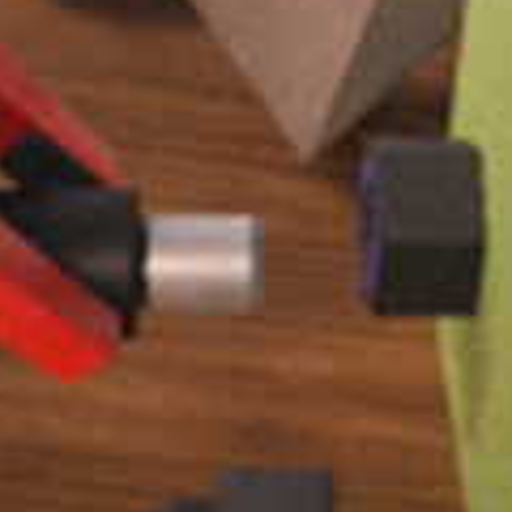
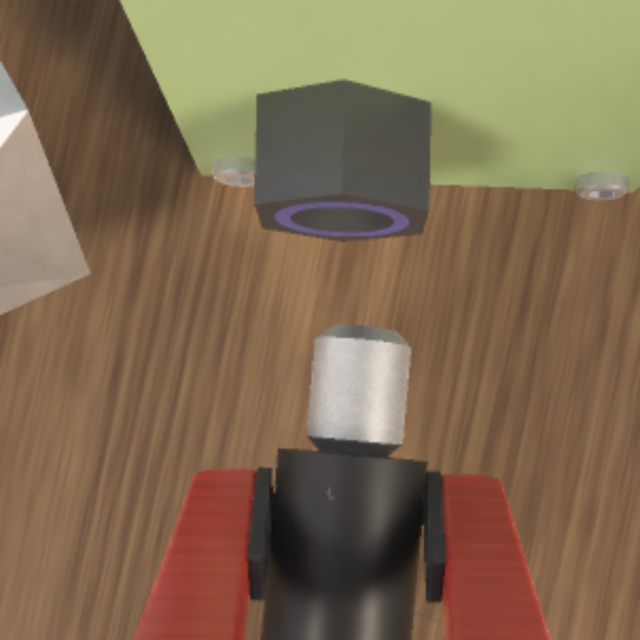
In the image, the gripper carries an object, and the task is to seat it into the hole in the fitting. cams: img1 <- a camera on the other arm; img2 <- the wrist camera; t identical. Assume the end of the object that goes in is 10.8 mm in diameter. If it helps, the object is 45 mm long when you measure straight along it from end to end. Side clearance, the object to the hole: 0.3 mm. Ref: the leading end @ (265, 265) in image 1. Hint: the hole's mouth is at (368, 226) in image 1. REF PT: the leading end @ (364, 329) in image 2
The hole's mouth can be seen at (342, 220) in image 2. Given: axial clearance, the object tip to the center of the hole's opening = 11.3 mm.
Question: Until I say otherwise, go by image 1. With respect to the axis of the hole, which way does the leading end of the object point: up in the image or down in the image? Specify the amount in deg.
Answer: 0 deg

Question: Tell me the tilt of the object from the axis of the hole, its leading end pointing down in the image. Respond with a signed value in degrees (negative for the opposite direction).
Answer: 0

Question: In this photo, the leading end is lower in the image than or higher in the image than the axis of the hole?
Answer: lower

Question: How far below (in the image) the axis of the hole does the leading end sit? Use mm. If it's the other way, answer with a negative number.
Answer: 4.4

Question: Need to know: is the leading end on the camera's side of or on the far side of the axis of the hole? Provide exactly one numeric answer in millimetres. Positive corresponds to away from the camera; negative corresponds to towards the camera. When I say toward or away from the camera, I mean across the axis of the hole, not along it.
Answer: 0.1

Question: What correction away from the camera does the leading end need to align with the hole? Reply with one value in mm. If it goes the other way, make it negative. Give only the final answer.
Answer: -0.1

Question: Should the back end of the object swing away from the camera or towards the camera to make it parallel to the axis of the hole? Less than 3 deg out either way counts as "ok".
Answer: towards

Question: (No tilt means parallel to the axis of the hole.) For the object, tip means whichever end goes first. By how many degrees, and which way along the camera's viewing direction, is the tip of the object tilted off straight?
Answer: 5° toward the camera
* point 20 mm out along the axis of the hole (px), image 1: (185, 225)
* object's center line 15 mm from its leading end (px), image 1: (127, 264)
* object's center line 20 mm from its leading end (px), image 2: (348, 508)
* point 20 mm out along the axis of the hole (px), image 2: (338, 404)
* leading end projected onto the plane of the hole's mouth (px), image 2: (366, 228)
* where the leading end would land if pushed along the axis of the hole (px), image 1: (368, 266)

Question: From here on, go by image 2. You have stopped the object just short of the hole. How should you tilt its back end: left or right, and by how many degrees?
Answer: Right, 4°

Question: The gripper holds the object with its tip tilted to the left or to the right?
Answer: The tip is tilted to the right.
